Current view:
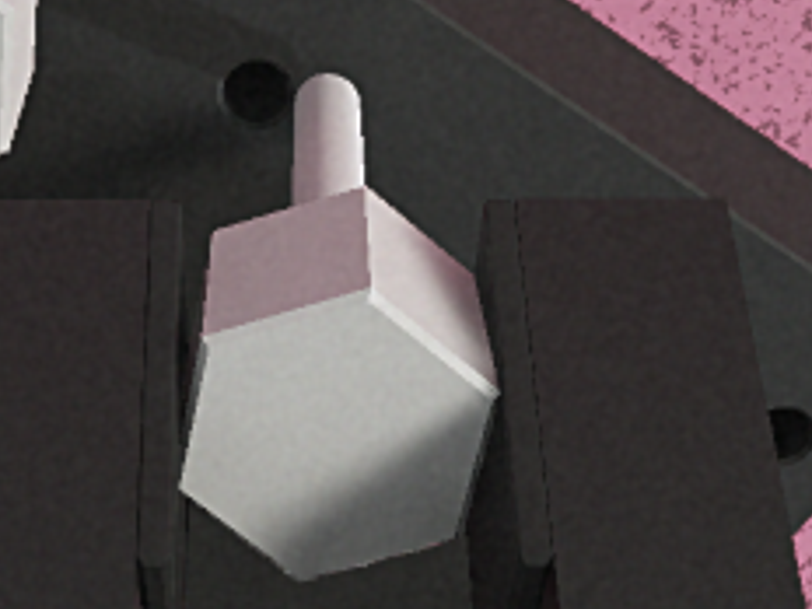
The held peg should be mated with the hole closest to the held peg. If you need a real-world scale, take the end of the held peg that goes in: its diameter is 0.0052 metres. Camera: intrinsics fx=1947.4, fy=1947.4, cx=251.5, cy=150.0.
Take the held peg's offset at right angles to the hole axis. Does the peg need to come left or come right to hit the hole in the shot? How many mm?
Left, 6 mm
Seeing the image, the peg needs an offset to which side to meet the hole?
The left
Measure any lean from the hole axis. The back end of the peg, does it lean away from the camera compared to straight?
No
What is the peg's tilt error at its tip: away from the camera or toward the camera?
The tip is off by 2° away from the camera.
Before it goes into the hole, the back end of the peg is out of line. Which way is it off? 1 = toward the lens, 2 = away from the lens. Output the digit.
1
